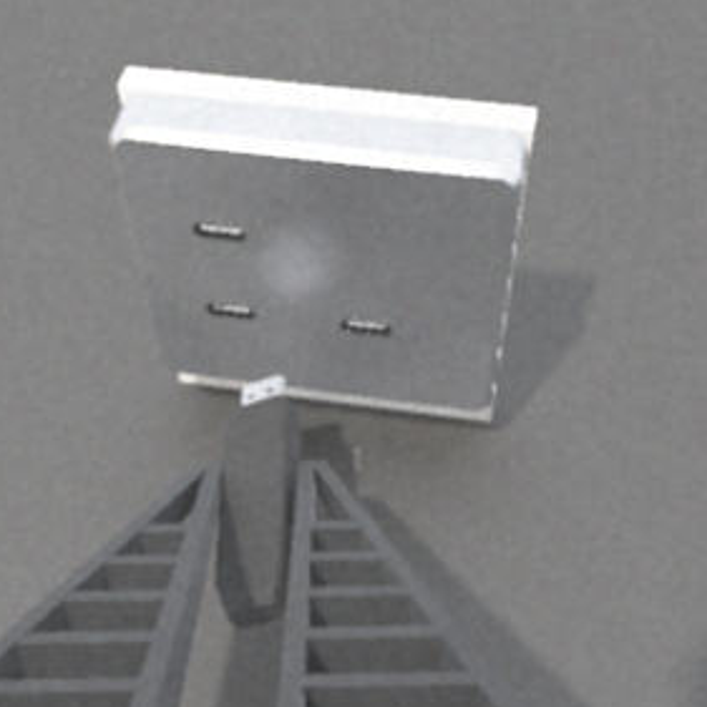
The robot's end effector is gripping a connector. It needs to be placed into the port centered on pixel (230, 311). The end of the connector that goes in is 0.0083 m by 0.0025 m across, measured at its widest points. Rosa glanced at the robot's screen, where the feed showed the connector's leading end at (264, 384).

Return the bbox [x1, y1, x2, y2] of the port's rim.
[207, 304, 253, 319]
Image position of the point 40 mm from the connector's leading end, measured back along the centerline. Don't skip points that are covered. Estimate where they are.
(256, 568)
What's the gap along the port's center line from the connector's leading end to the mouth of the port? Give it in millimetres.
12 mm
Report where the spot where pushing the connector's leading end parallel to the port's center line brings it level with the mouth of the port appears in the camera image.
(278, 332)
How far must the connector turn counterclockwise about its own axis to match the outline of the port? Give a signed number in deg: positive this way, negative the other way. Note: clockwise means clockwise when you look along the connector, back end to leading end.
-23
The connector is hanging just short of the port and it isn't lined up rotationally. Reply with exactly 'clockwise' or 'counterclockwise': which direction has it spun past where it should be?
counterclockwise
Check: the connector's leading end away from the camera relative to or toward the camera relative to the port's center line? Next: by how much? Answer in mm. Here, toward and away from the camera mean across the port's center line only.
Away, 2 mm
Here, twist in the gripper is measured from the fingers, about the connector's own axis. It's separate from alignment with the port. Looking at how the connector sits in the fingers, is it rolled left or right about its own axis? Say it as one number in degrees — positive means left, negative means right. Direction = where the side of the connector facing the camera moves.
23
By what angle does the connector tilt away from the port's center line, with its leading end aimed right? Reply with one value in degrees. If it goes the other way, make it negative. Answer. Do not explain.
-9
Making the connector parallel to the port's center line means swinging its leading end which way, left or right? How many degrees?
Right, 9°
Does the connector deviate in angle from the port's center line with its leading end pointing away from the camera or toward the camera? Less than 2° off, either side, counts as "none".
Away
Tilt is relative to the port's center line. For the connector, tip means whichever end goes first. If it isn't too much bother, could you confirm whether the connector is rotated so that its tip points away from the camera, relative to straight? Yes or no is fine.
Yes
